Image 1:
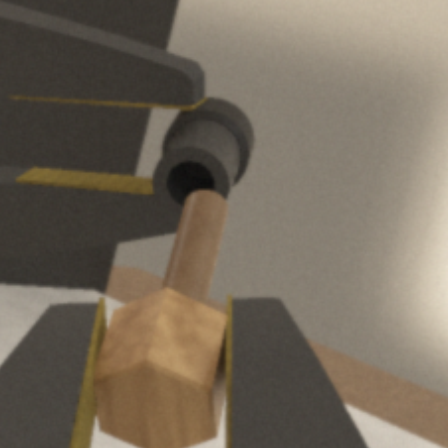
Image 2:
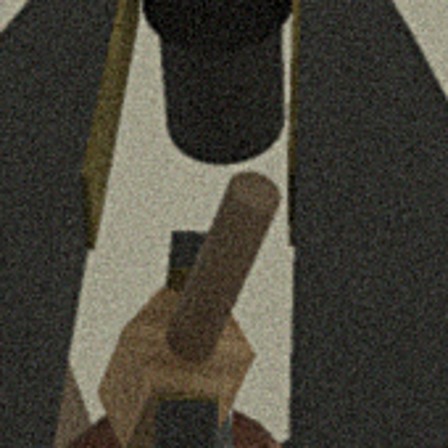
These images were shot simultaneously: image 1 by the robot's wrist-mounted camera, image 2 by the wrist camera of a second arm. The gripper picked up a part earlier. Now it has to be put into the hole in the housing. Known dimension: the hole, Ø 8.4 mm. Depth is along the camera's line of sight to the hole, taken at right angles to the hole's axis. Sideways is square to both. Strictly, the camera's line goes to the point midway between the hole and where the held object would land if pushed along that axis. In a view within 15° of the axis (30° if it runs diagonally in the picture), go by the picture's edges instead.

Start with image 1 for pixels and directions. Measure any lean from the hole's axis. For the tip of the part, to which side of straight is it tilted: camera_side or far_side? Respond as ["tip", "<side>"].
["tip", "camera_side"]
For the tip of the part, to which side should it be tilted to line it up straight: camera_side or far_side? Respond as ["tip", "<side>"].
["tip", "far_side"]
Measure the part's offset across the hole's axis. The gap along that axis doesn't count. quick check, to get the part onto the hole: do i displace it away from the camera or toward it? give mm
away from the camera, 4.6 mm
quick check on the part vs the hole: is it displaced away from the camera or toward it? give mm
toward the camera, 4.6 mm
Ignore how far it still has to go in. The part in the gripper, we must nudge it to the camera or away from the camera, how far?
Away from the camera, 4.6 mm.
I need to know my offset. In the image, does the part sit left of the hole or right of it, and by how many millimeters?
Right of it, 3.8 mm
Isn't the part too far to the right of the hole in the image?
Yes
